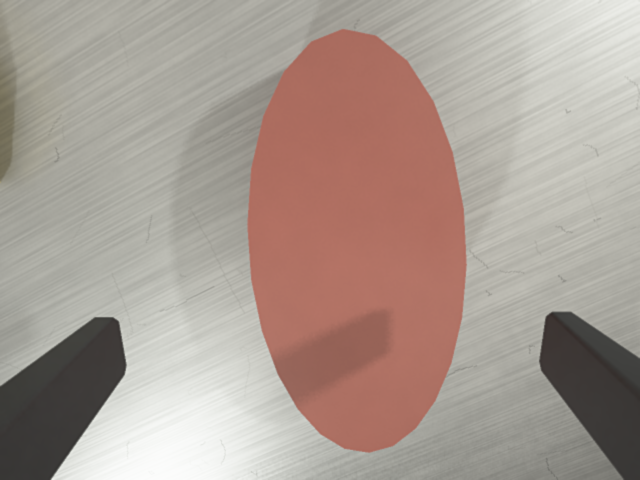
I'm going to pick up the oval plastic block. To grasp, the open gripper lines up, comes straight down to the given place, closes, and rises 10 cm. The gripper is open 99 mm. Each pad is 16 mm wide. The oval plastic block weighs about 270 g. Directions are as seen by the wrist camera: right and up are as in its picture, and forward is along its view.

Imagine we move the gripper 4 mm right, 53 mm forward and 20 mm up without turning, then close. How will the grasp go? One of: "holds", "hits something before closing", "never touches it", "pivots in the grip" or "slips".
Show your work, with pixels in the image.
Open fingertips: [198, 253] and [478, 249]
Their height above the table: 21 mm
Way in: clear.
The fingers overlap it by 20 mm from their tips.
Width at the pads: 67 mm
Once gripped, the pads press on it head-on.
Weight: about 270 g
Center of mass: [354, 251], 0 mm horizontally from the middle of where it's gripped
The pads can hold that.
Answer: holds
